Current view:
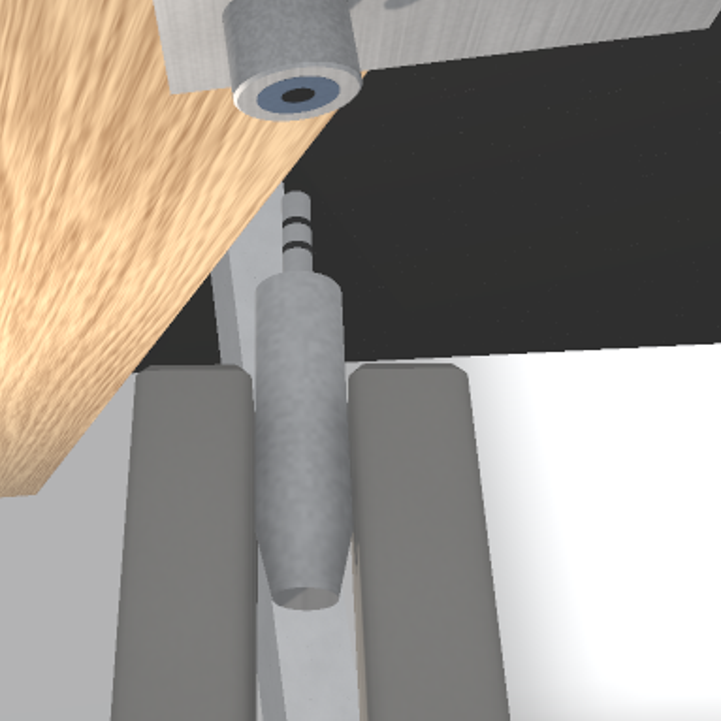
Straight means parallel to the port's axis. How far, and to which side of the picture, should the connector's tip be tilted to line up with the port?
6° to the left
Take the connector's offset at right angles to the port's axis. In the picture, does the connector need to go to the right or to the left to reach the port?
It needs to go to the right.
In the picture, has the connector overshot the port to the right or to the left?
It has overshot to the left.
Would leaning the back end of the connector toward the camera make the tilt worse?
Yes
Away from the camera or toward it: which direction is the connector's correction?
Toward the camera.
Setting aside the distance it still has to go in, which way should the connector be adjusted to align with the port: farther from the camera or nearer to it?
Nearer
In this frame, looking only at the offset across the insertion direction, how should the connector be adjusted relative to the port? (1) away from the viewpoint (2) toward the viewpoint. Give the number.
2
